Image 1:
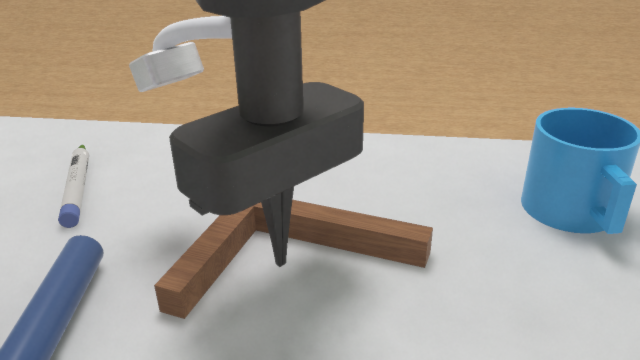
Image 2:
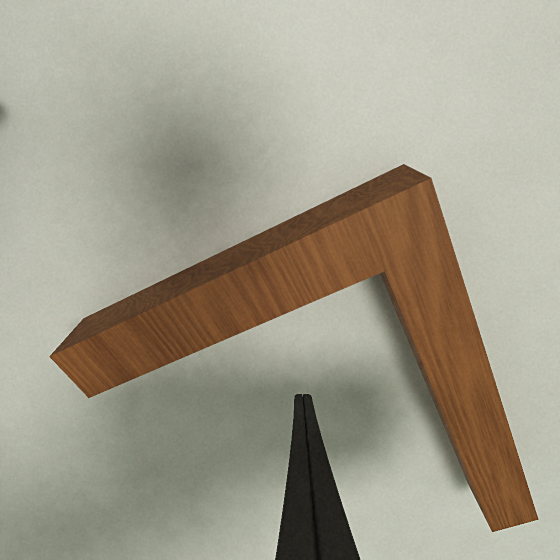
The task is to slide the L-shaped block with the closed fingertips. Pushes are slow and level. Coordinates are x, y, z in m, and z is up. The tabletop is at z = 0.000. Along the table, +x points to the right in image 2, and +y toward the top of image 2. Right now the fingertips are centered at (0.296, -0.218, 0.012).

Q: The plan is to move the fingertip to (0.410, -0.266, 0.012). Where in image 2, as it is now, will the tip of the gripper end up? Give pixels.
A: (547, 476)

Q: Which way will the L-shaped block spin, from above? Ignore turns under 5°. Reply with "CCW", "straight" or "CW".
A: CCW
